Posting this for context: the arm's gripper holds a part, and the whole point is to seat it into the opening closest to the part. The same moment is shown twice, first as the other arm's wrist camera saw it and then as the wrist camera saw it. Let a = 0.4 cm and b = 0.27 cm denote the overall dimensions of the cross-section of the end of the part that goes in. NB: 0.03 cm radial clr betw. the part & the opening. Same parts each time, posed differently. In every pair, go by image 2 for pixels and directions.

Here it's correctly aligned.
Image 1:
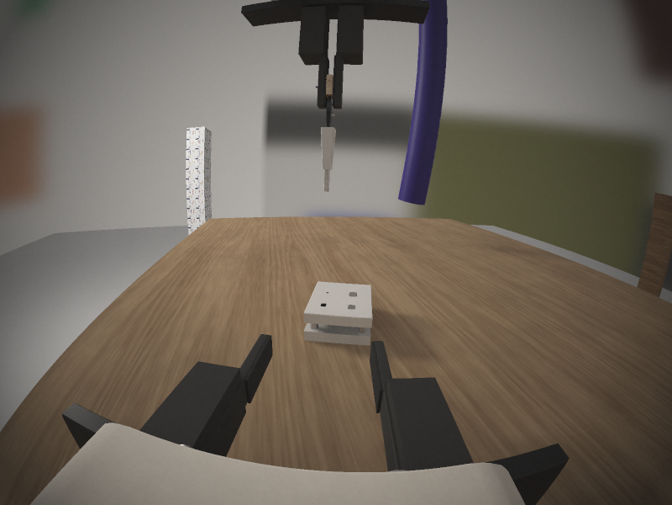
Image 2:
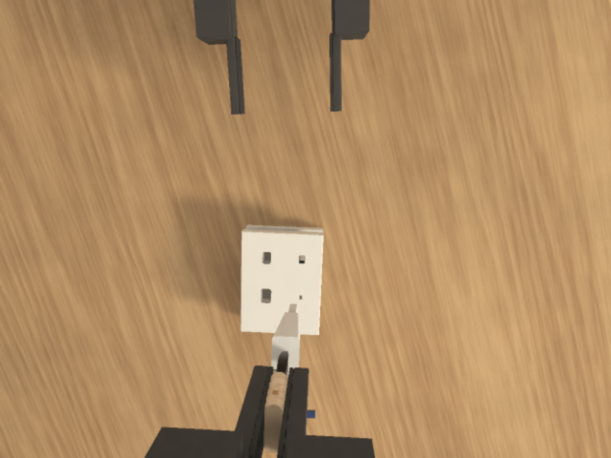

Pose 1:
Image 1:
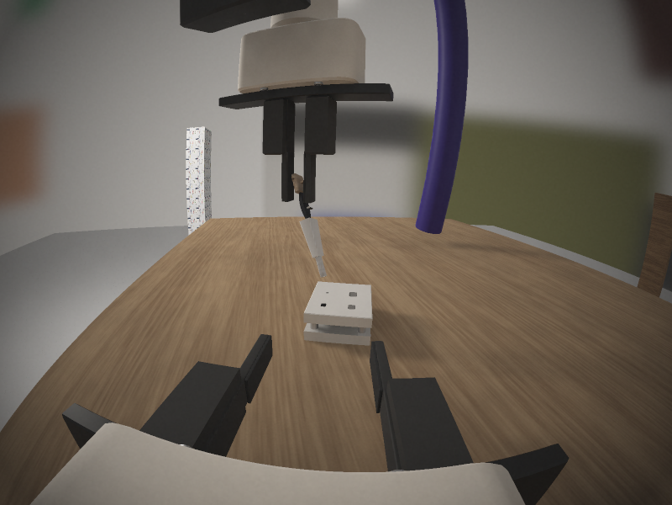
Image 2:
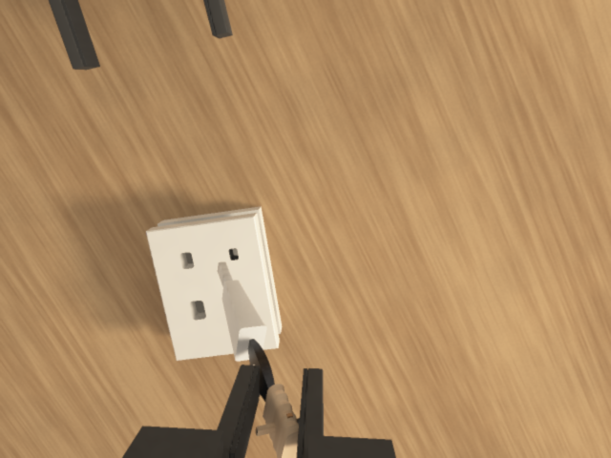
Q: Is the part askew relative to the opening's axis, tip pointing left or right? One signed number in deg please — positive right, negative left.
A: -23

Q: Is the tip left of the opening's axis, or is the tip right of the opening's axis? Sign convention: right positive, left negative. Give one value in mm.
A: -0.3
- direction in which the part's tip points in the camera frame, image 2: [-0.36, -0.50, 0.79]

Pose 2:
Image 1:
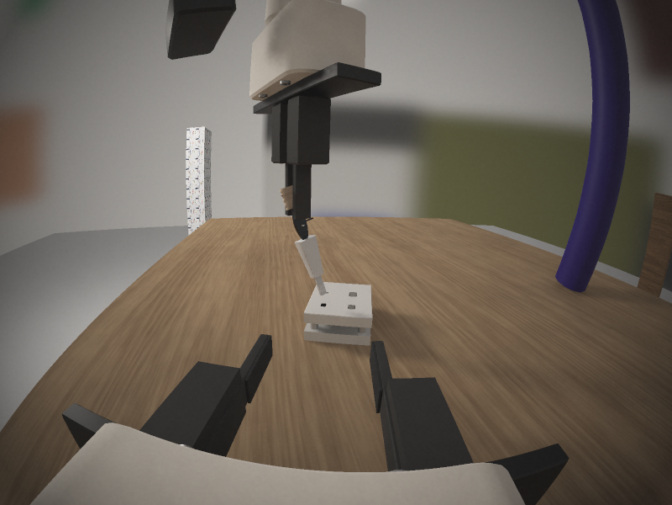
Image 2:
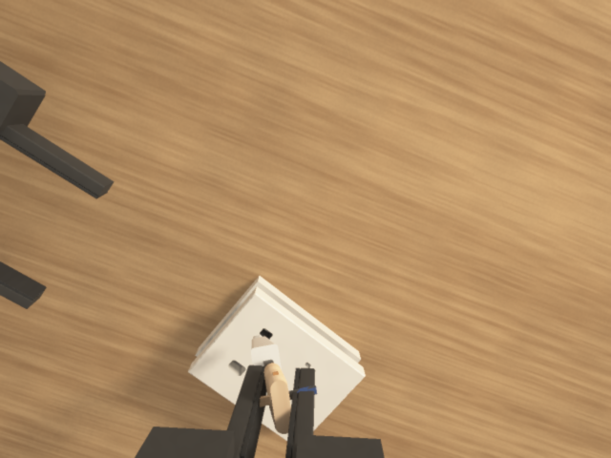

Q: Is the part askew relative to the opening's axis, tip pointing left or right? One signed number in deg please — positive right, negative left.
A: -6

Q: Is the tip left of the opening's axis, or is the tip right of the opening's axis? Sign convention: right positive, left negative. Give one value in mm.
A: -2.6
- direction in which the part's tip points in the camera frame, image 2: [-0.18, 0.05, 0.98]

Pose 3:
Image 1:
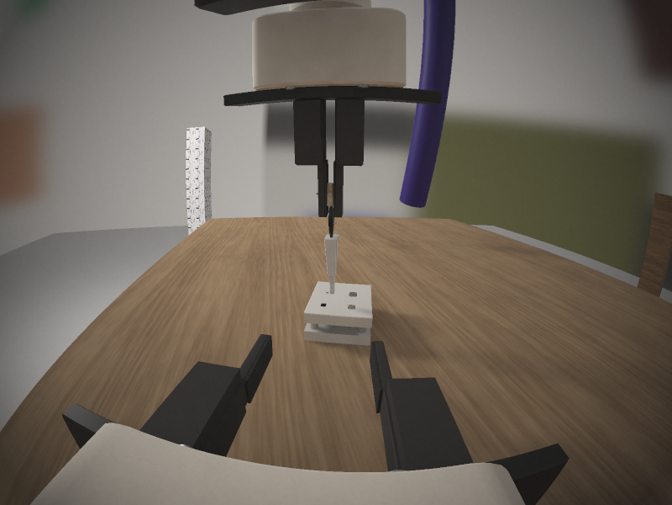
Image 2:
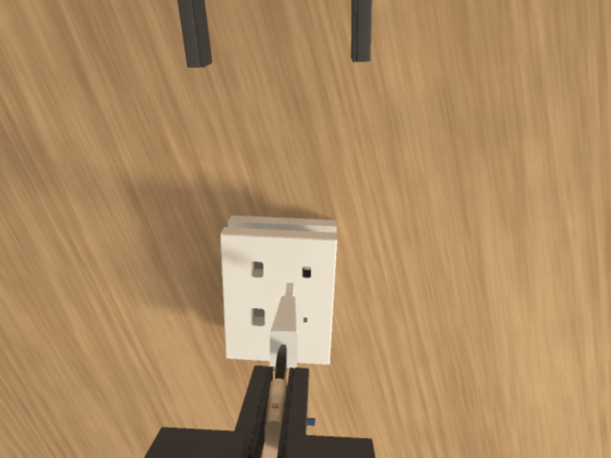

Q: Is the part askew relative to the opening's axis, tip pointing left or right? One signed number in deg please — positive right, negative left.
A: -2

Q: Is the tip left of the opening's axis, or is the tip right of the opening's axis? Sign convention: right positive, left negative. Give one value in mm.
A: -4.8
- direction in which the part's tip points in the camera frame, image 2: [0.02, -0.34, 0.94]
